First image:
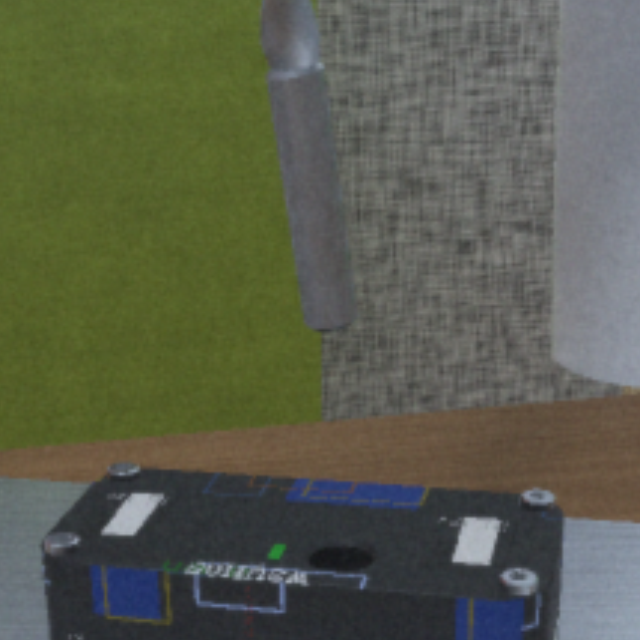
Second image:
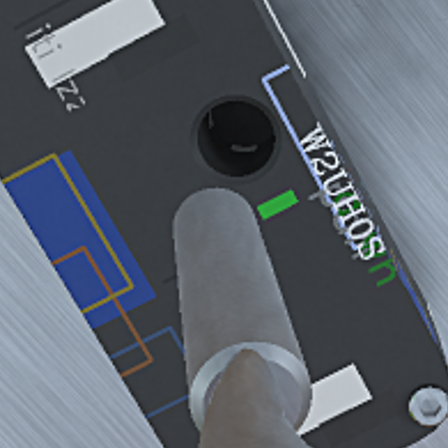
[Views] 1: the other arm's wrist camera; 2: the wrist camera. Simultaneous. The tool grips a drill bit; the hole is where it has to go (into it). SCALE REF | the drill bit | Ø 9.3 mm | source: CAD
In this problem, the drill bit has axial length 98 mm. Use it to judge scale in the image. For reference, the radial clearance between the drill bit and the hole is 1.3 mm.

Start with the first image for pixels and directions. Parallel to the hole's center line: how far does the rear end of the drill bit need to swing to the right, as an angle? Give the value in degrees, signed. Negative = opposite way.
7

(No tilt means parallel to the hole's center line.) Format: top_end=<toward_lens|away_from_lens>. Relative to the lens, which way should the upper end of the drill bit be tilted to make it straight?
top_end=away_from_lens

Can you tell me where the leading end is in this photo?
(331, 323)

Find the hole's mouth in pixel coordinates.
(340, 554)

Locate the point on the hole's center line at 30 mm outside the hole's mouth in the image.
(339, 399)

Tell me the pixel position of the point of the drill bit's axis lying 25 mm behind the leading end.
(311, 181)

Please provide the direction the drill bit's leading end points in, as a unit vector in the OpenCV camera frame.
[0.18, 0.86, 0.48]

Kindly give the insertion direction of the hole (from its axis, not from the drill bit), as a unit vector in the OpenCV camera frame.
[0.05, 0.91, 0.42]

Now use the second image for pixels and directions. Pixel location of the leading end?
(214, 225)

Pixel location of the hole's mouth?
(235, 140)

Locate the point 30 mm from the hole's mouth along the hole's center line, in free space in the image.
(219, 186)

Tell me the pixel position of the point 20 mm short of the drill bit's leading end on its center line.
(228, 288)

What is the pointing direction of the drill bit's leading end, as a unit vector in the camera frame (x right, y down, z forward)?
[-0.17, -0.26, 0.95]

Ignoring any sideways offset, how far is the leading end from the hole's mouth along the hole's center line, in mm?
43.7 mm

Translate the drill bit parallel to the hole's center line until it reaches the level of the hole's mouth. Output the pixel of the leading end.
(239, 147)

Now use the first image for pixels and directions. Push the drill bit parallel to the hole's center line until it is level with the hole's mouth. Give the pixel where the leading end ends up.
(334, 553)

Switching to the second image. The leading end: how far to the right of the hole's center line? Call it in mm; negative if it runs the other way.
0.5
